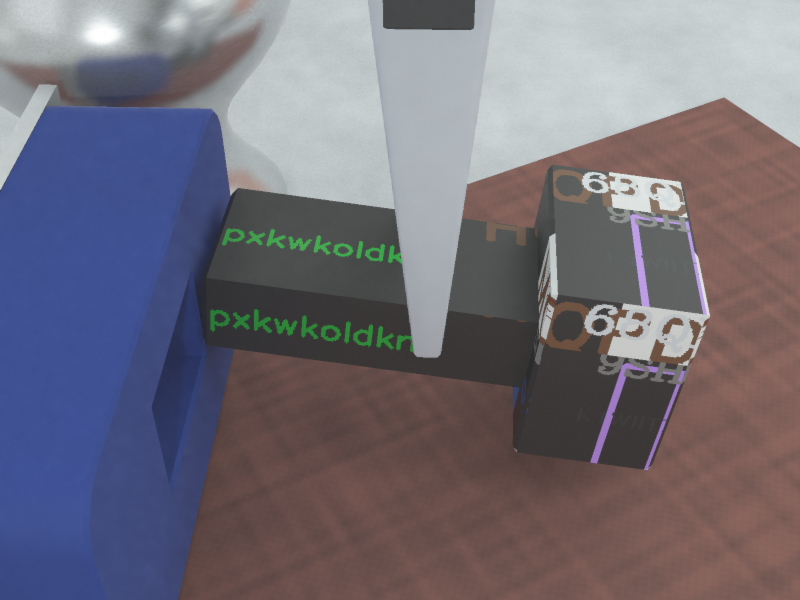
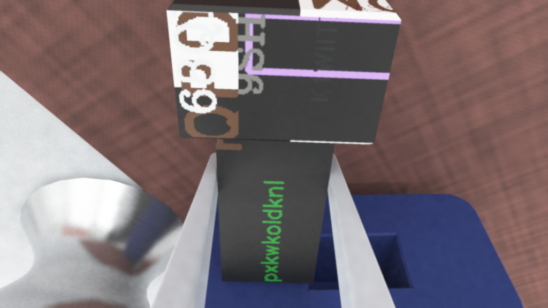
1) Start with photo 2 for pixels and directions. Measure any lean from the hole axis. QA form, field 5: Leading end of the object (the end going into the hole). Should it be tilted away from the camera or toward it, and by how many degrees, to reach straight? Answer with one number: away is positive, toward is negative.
6.7°
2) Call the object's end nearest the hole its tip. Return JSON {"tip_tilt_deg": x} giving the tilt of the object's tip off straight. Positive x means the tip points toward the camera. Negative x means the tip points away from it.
{"tip_tilt_deg": 6.7}
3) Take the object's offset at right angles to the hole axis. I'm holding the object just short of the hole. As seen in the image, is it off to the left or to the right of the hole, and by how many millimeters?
To the left, 32.4 mm
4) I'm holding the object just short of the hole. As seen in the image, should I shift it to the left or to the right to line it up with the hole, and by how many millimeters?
To the right, 32.4 mm
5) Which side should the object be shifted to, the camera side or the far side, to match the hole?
The far side, 8.1 mm.
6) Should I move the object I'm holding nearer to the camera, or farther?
I should move it farther.
